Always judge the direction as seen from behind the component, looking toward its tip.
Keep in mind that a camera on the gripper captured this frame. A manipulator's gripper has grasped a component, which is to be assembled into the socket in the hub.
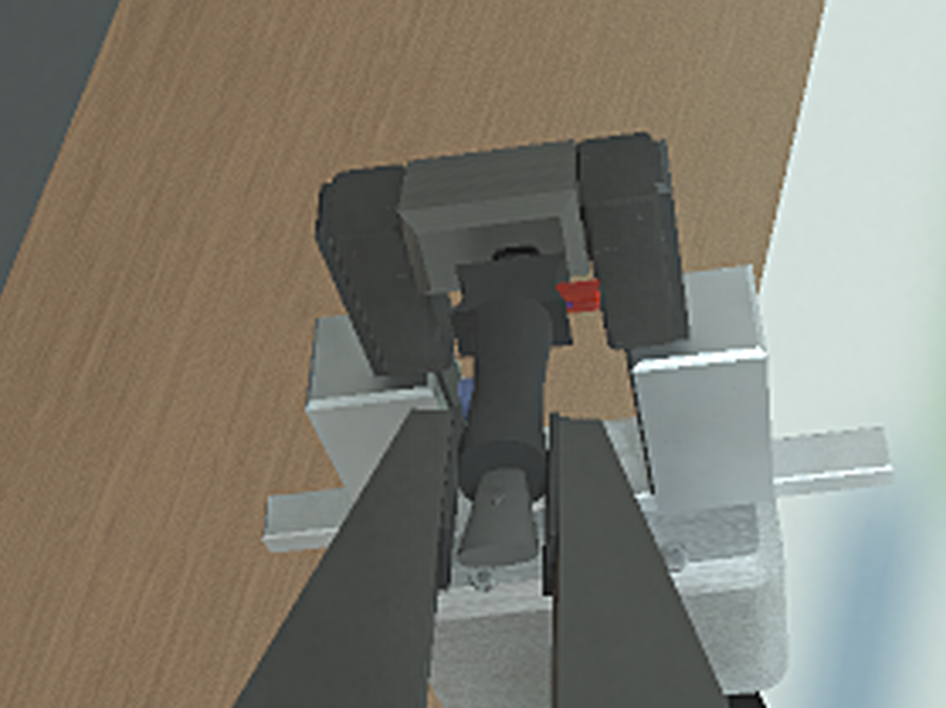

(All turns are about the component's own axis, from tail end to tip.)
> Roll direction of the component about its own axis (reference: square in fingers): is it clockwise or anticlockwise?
anticlockwise

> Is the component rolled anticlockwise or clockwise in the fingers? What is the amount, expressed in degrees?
13 degrees anticlockwise
